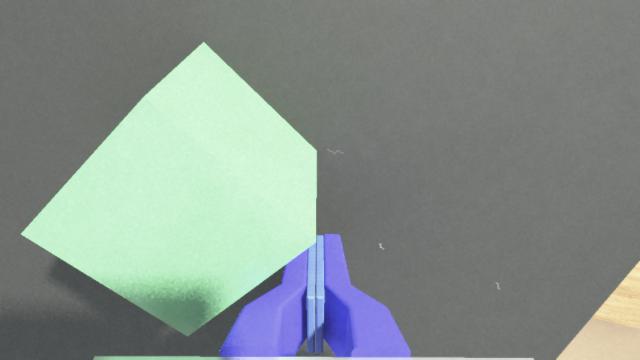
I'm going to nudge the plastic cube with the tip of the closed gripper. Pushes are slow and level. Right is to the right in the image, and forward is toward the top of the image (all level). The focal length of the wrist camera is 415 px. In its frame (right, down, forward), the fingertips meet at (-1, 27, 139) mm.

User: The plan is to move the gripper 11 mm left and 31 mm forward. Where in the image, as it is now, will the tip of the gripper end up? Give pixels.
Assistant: (277, 180)

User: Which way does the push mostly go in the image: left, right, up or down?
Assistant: up

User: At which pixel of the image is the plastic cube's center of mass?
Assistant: (195, 184)

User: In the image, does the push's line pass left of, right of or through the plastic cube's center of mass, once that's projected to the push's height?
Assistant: Right of it

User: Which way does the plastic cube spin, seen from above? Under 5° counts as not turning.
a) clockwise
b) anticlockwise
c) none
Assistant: b
